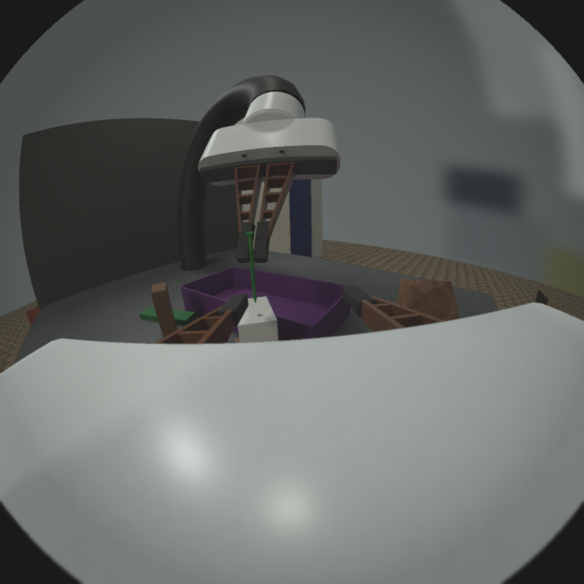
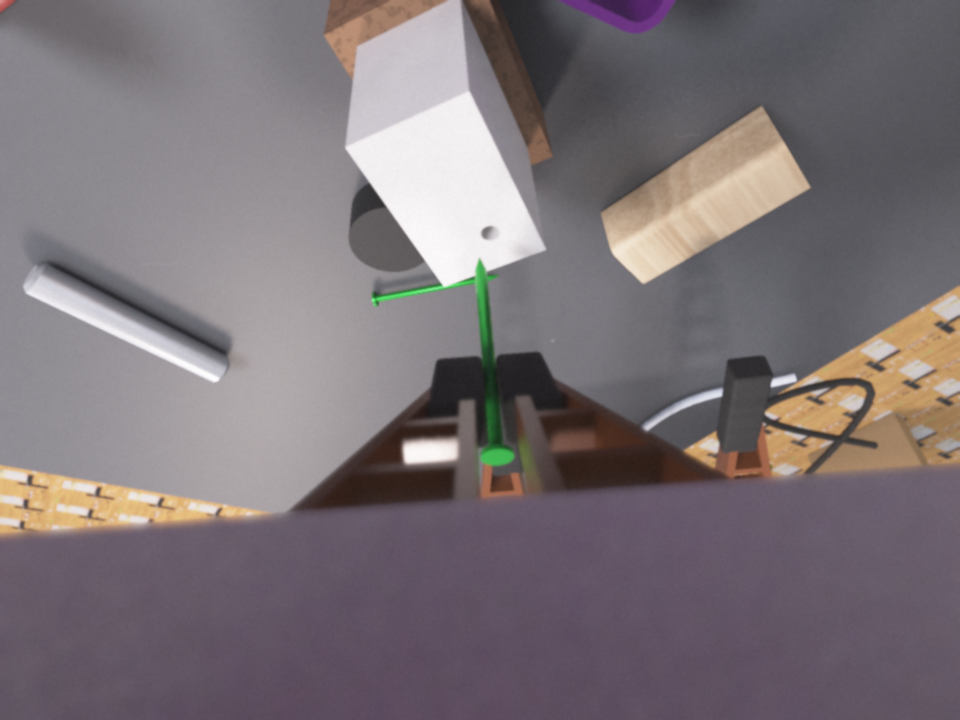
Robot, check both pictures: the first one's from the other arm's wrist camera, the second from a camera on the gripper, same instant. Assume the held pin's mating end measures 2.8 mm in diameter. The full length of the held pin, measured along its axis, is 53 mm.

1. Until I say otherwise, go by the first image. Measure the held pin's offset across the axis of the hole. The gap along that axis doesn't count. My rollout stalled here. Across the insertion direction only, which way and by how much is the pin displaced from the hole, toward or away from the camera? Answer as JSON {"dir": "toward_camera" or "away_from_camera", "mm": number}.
{"dir": "away_from_camera", "mm": 1.7}

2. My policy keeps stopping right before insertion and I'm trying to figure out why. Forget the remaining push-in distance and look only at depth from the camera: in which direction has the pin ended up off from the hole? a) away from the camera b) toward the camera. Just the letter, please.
a

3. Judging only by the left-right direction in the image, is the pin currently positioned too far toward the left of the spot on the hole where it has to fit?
Yes
